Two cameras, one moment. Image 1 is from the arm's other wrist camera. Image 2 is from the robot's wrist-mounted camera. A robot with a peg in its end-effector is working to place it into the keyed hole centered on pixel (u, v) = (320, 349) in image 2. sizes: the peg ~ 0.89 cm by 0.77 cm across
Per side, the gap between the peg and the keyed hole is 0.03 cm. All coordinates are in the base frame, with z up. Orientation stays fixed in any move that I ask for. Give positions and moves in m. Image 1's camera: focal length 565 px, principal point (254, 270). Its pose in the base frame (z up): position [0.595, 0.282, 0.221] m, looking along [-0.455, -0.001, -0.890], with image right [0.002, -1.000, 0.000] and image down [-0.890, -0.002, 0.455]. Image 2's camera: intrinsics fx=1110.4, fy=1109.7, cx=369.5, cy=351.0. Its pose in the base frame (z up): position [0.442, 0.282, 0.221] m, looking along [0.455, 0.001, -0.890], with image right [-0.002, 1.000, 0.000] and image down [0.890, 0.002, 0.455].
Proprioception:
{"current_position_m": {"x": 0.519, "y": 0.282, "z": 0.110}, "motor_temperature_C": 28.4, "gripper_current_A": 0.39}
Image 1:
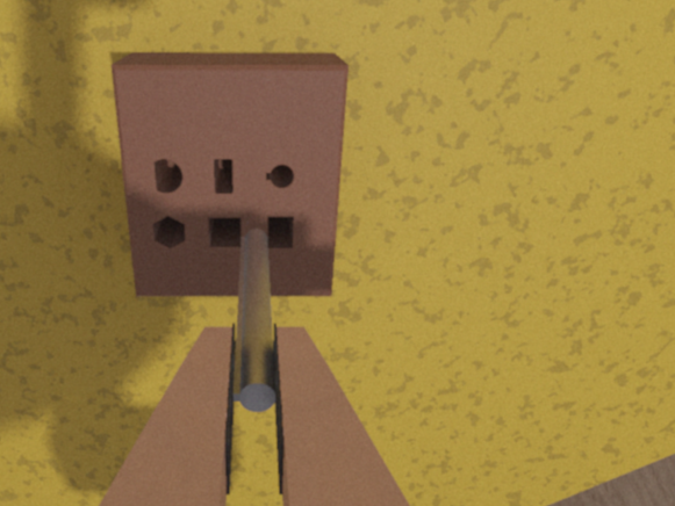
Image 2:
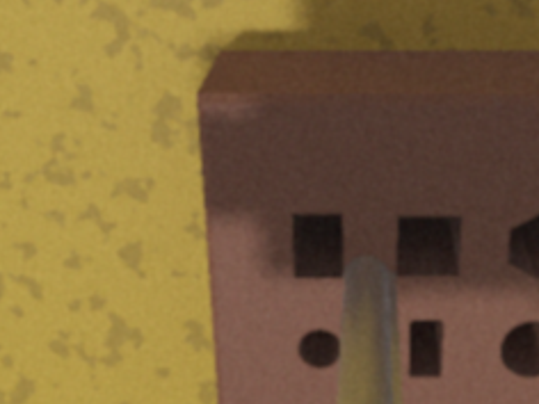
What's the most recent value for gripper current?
0.39 A
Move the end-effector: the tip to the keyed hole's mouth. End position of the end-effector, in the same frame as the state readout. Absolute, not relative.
{"x": 0.538, "y": 0.273, "z": 0.100}
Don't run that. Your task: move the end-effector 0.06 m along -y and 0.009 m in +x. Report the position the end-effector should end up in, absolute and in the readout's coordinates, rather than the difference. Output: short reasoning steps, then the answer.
Now at {"x": 0.519, "y": 0.282, "z": 0.110}
Move by {"x": 0.009, "y": -0.060, "z": 0.000}
x: 0.519 + 0.009 = 0.528
y: 0.282 - 0.060 = 0.222
z: 0.110 + 0.000 = 0.110
Final answer: {"x": 0.528, "y": 0.222, "z": 0.110}
